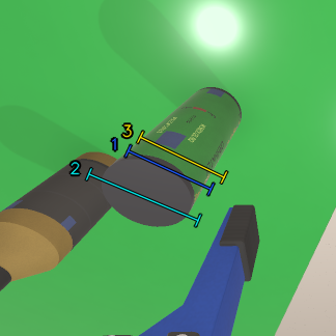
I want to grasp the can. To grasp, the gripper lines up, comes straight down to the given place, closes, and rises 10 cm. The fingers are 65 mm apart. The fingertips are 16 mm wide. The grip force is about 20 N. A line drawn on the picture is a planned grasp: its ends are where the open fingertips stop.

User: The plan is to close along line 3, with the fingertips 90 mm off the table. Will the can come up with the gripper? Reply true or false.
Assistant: true
